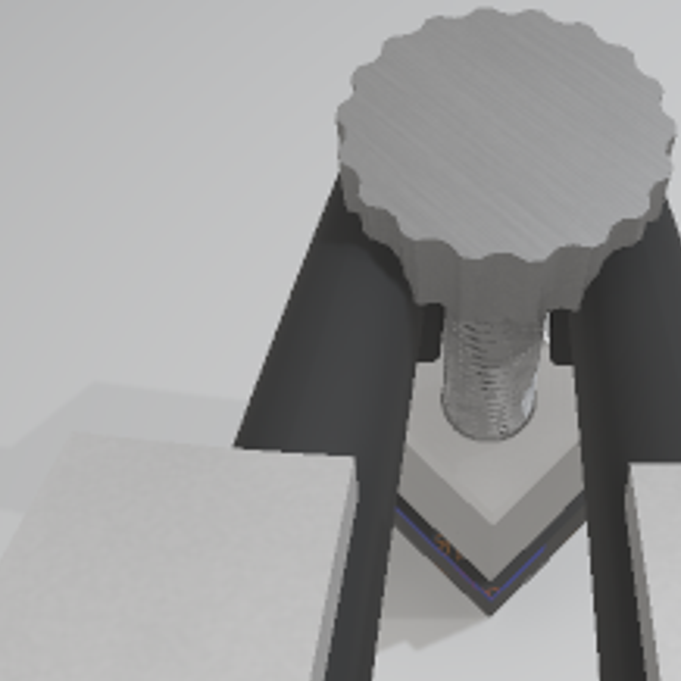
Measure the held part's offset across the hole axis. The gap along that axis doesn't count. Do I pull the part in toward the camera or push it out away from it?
Push it out away from the camera, 1.7 mm.
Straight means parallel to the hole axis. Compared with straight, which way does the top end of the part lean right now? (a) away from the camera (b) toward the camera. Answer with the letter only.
a
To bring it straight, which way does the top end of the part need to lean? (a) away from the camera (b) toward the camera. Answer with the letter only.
b
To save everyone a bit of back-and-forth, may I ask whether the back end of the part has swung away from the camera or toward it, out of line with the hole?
Away
